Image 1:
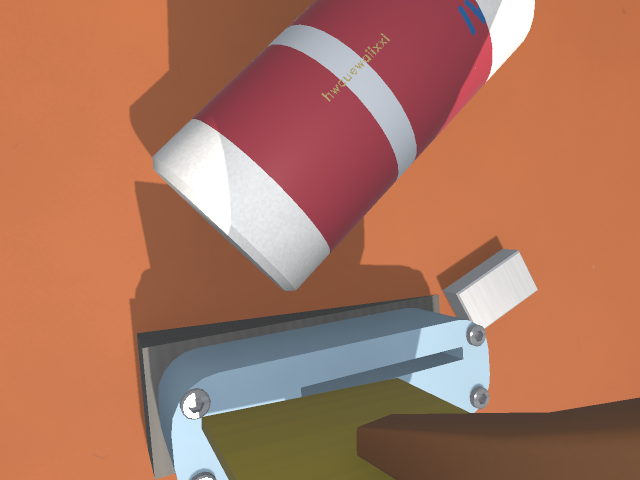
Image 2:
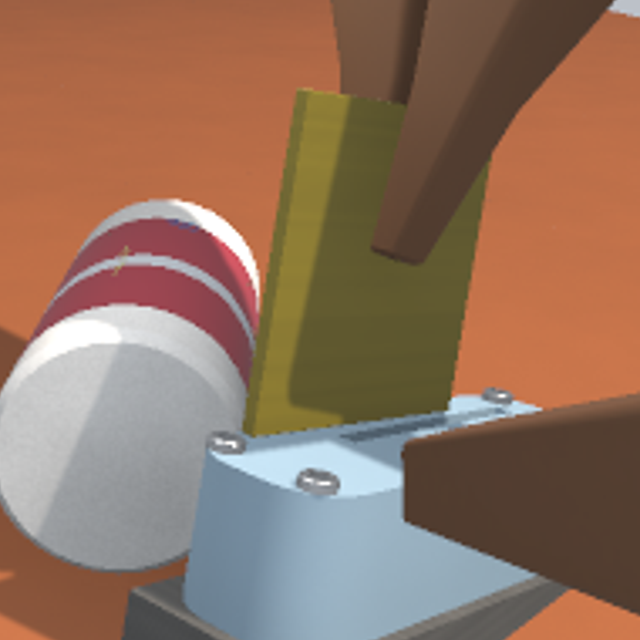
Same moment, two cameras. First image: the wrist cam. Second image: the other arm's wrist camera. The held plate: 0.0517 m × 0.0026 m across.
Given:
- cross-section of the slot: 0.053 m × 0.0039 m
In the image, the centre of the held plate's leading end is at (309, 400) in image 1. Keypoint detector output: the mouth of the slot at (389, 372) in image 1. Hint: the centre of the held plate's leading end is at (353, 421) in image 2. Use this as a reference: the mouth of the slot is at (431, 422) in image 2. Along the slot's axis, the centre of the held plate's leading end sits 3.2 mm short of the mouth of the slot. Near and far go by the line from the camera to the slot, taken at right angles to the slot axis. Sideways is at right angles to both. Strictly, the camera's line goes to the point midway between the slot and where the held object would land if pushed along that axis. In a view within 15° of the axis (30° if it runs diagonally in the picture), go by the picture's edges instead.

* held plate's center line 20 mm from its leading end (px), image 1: (350, 433)
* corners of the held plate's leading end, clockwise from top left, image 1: (201, 416), (397, 377), (397, 387), (201, 428)
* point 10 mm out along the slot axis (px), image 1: (412, 383)
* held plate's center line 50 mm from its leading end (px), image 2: (400, 135)
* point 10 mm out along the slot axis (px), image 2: (440, 371)
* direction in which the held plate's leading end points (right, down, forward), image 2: [-0.16, 0.99, 0.04]
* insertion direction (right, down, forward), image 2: [-0.16, 0.99, 0.04]
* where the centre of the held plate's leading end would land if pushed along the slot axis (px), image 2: (350, 439)
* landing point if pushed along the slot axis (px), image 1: (304, 396)
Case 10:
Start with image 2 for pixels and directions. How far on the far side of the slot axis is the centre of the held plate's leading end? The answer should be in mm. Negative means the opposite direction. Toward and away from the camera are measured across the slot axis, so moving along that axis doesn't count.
-21.7
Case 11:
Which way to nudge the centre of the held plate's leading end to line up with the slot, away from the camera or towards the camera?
away
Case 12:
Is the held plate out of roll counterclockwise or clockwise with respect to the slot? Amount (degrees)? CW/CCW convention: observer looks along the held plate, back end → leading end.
clockwise, 3°
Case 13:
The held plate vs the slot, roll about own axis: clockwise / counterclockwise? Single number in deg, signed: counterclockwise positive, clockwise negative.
-3
